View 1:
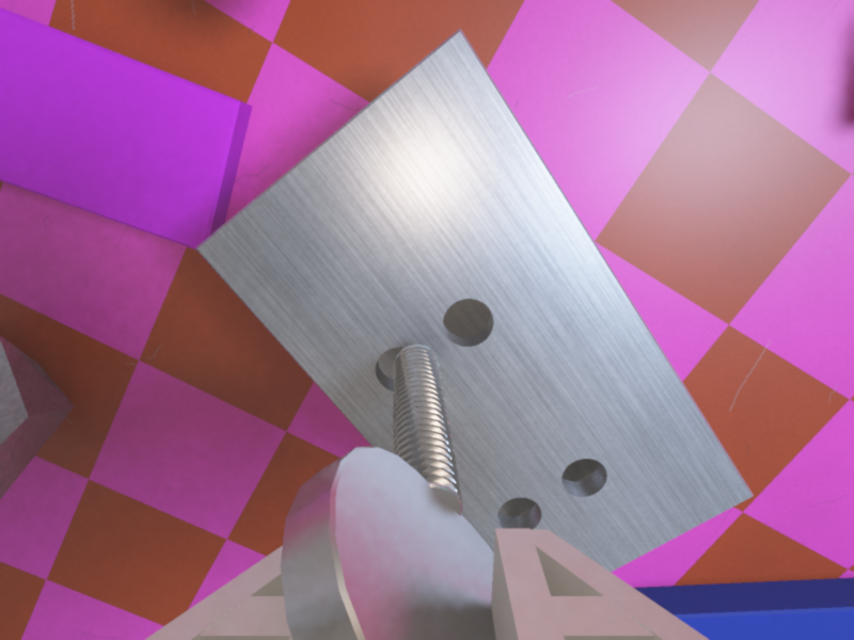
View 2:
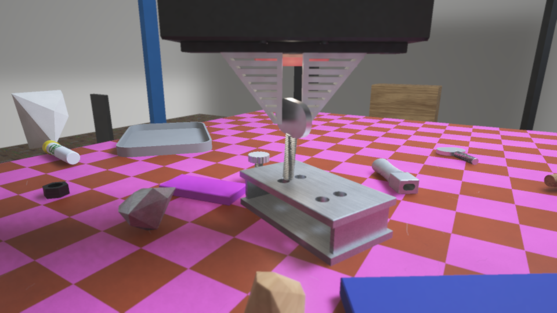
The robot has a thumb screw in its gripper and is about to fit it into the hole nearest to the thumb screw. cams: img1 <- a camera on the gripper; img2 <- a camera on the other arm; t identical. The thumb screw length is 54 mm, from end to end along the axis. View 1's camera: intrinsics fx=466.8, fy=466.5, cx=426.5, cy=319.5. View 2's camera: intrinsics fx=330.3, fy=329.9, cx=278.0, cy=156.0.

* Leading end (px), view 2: (288, 177)
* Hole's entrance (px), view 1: (399, 370)
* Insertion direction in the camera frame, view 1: [0.00, -0.30, 0.95]

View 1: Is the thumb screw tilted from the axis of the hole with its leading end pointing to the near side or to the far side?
Near side
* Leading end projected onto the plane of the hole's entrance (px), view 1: (416, 360)
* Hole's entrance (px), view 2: (283, 180)
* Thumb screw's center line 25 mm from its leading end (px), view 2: (290, 144)
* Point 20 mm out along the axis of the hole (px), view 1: (391, 430)

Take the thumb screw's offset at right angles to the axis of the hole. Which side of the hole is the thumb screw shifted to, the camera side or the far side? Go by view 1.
The camera side, 2.1 mm.

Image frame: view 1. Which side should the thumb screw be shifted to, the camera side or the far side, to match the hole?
The far side, 2.1 mm.
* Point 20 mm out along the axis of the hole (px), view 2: (283, 152)

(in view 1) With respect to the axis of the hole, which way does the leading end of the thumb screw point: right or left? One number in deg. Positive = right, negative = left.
-4

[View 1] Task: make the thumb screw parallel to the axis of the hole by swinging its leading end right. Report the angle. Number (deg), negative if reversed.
4
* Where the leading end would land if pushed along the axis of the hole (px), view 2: (287, 180)
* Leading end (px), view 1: (416, 363)
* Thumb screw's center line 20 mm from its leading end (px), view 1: (422, 440)
